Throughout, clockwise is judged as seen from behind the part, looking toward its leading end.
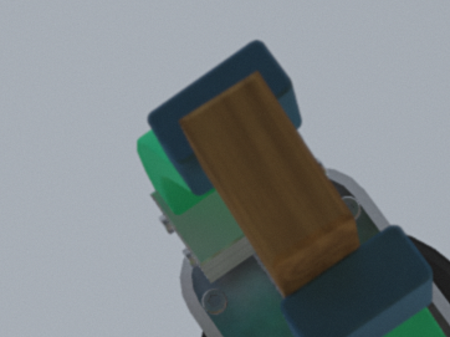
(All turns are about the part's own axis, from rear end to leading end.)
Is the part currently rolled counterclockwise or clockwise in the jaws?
counterclockwise
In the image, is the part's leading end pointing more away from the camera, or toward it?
toward
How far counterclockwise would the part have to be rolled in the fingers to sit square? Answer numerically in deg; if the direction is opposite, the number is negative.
-3
